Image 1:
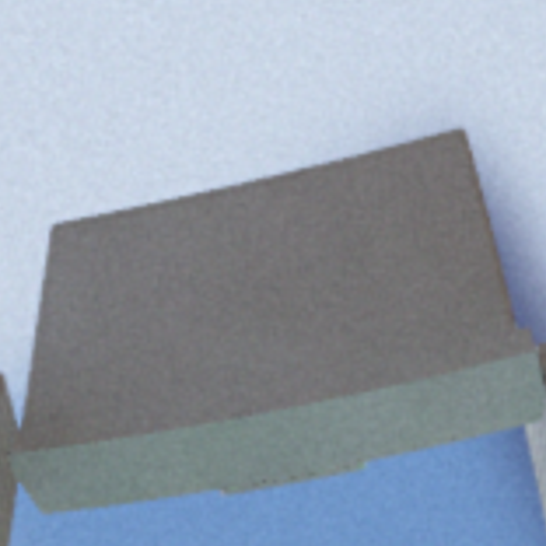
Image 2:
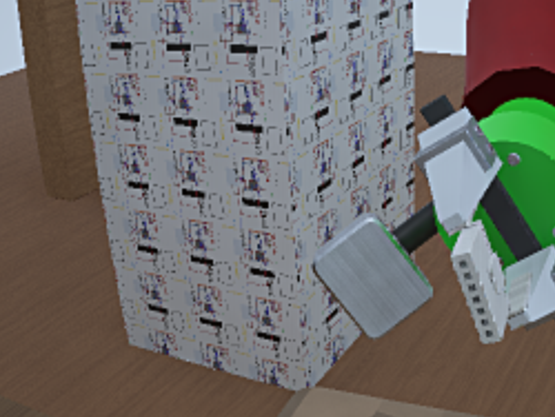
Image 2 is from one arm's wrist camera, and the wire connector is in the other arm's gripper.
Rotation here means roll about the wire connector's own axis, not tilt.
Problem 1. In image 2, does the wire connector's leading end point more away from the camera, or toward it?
toward
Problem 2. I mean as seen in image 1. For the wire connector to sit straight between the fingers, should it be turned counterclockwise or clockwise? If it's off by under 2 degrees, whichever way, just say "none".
clockwise
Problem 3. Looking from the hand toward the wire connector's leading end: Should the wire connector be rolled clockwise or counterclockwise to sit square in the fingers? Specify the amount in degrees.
clockwise, 13.4 degrees
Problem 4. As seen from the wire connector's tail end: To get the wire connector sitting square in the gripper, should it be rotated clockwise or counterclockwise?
clockwise
